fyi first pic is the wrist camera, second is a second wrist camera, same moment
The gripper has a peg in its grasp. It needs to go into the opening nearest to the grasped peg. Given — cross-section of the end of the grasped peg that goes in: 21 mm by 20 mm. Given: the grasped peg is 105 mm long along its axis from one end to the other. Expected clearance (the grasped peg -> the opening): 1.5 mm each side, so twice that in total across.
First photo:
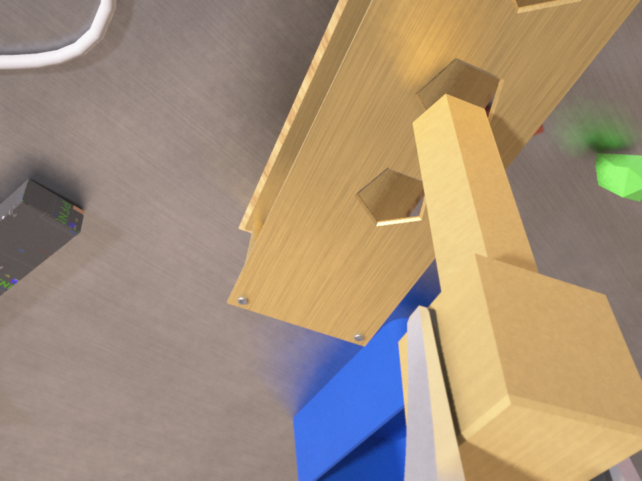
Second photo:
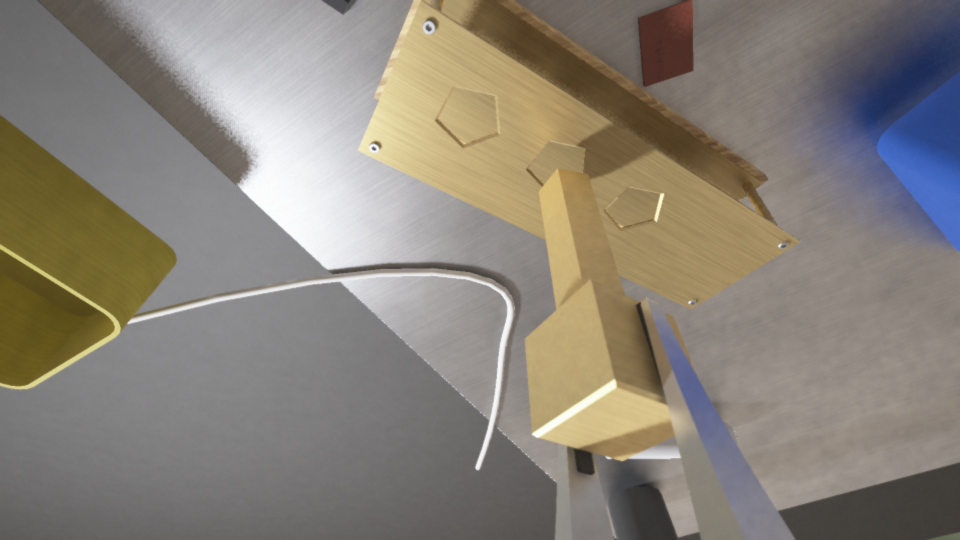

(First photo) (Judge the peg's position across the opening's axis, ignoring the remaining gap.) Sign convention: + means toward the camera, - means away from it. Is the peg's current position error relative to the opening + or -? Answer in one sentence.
The error is -.
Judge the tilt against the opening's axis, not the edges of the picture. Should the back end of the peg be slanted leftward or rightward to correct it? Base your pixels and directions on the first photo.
It should be slanted leftward.
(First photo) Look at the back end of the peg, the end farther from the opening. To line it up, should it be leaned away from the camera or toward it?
Toward it
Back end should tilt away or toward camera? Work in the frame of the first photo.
toward
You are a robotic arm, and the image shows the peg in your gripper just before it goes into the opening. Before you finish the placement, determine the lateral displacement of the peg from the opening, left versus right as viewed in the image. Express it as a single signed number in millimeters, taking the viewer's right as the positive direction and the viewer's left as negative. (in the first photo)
-4.4 mm
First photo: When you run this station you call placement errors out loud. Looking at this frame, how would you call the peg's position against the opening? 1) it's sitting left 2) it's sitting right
1
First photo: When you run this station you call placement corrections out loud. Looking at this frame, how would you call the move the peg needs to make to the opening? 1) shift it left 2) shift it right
2
